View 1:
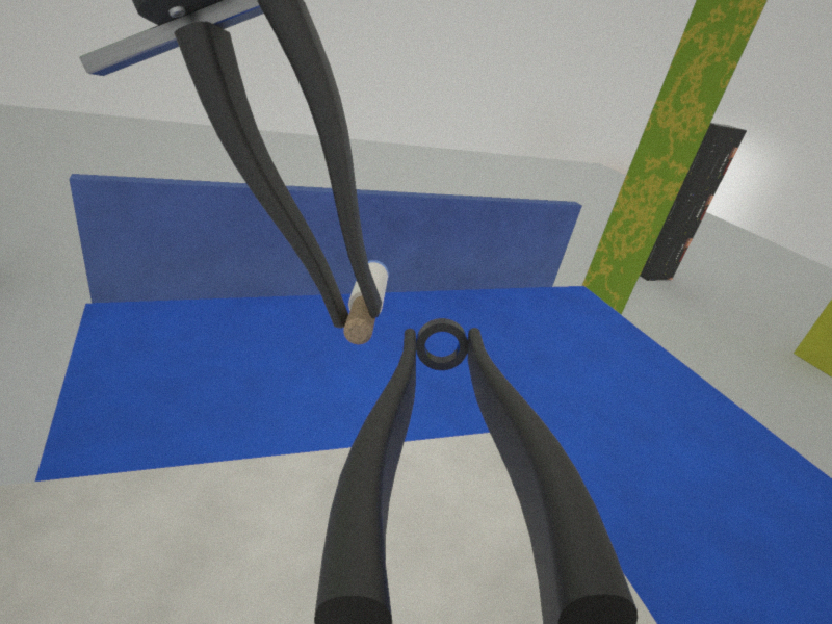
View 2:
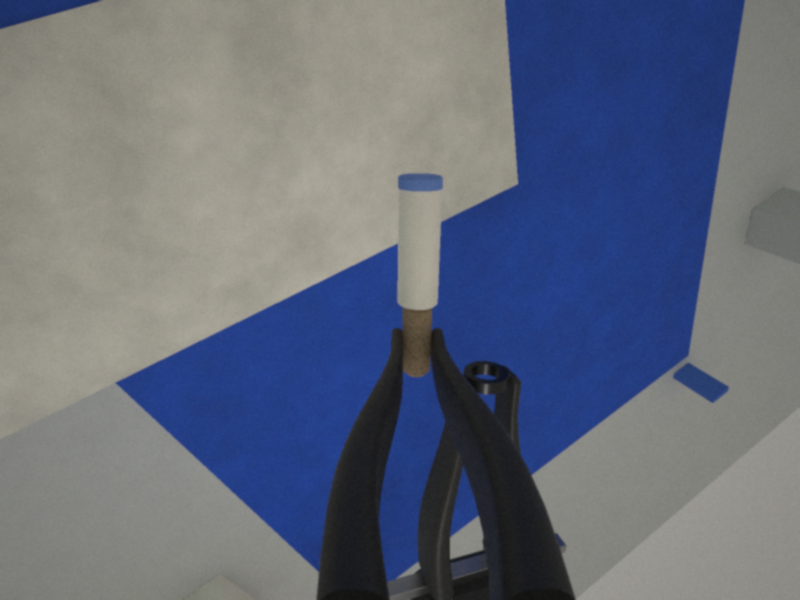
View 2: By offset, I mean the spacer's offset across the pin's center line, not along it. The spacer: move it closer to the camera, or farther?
Closer
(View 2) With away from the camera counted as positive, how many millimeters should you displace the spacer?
-15.3 mm
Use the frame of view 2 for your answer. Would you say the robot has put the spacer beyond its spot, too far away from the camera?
Yes
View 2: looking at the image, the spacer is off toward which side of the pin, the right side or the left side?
the right side
